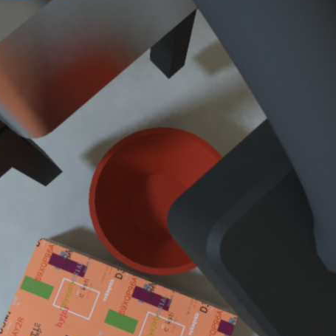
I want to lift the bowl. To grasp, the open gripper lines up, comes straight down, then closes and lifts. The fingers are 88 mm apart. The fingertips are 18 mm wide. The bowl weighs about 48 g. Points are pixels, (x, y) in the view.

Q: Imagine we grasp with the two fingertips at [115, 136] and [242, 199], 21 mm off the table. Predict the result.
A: It's held firmly, and lifts cleanly.
